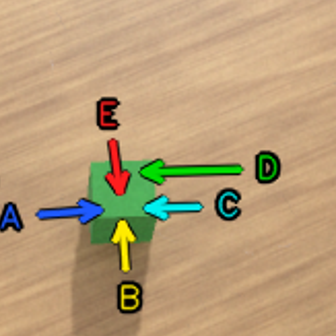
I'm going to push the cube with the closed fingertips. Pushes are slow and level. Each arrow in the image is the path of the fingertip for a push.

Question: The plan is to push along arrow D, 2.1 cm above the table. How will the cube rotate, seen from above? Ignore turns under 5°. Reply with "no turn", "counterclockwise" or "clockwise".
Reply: counterclockwise
